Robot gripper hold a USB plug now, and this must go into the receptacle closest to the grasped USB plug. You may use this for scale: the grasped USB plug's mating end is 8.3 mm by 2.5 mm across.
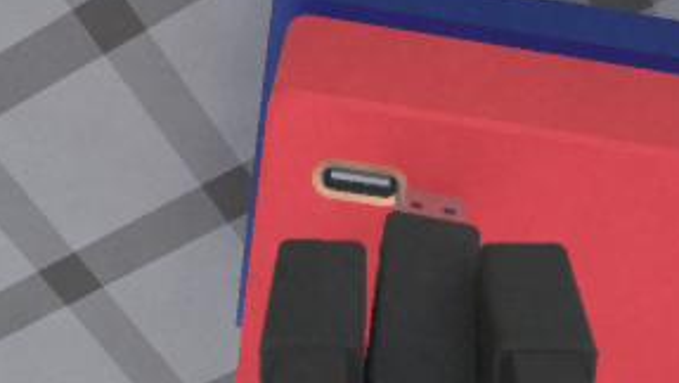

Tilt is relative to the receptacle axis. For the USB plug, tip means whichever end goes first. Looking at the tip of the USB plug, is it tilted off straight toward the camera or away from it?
Toward
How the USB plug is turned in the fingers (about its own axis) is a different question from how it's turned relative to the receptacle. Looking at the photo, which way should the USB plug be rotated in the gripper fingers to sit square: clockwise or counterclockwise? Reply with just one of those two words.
counterclockwise
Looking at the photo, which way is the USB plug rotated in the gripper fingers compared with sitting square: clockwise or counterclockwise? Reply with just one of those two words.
clockwise
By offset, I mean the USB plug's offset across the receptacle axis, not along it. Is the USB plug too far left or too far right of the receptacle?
right
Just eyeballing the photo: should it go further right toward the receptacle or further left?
It should go further left.
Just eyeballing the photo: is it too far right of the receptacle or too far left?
It's too far right.
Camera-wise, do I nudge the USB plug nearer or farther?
nearer
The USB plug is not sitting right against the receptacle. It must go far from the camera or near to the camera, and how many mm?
Near to the camera, by 2.1 mm.
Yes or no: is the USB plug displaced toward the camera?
No
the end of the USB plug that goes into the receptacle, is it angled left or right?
right
